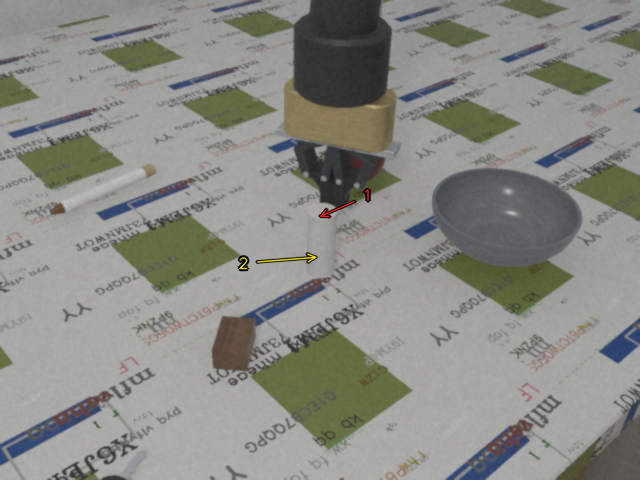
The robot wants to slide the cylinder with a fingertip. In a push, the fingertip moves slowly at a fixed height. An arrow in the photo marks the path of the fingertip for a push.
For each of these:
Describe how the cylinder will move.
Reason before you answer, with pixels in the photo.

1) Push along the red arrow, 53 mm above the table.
Center of mass: [321, 241]
Path: [354, 201] to [320, 216]
The push is 53 mm up, and the edge of the base is 11 mm past the center of mass.
Tipping takes table friction over about 0.2, and most tables have more.
Answer: It starts to tip over.
